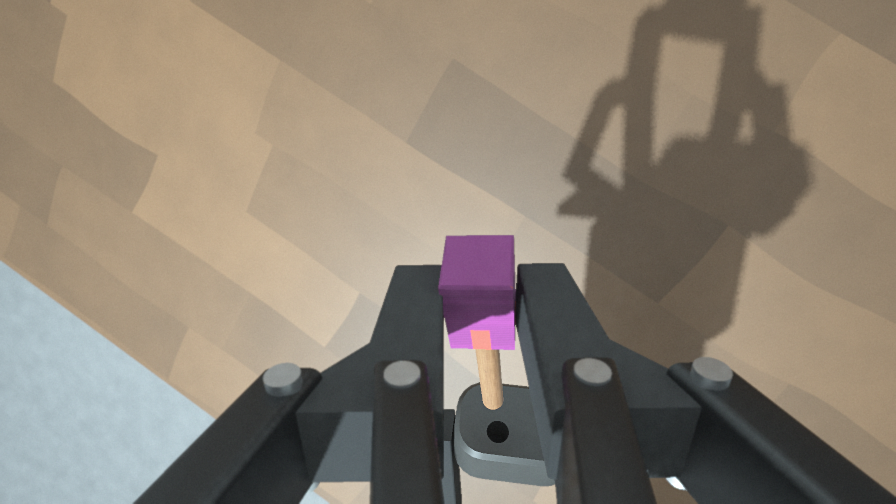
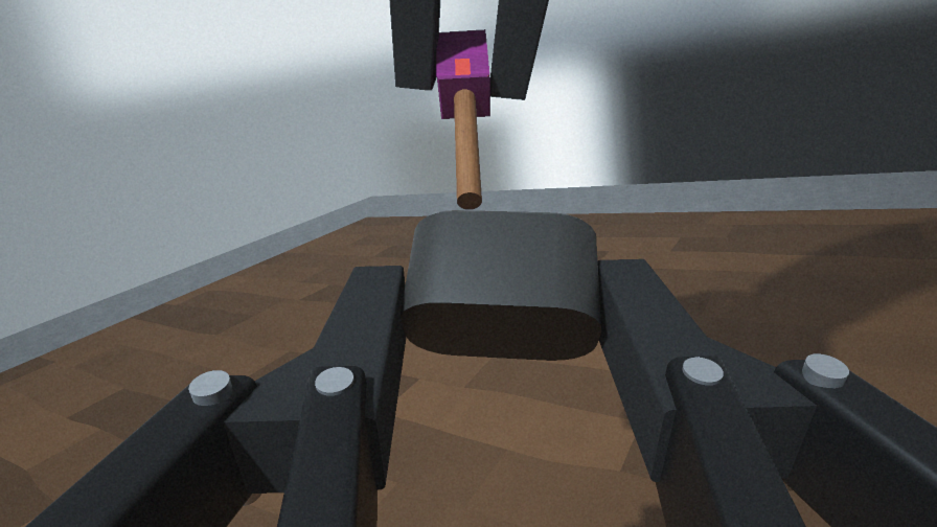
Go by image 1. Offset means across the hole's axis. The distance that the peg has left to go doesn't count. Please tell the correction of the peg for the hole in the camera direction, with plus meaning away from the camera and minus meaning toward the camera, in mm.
-4 mm

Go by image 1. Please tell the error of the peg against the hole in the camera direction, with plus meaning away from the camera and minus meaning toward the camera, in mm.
+4 mm

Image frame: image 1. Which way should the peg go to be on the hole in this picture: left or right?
right

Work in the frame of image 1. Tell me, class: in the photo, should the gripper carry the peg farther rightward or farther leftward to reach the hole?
It should carry it farther rightward.

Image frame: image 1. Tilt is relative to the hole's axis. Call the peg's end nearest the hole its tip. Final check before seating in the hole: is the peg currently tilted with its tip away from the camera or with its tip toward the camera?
It is tilted with its tip 3° toward the camera.

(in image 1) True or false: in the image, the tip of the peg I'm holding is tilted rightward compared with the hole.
True

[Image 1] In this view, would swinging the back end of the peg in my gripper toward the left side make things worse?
Yes
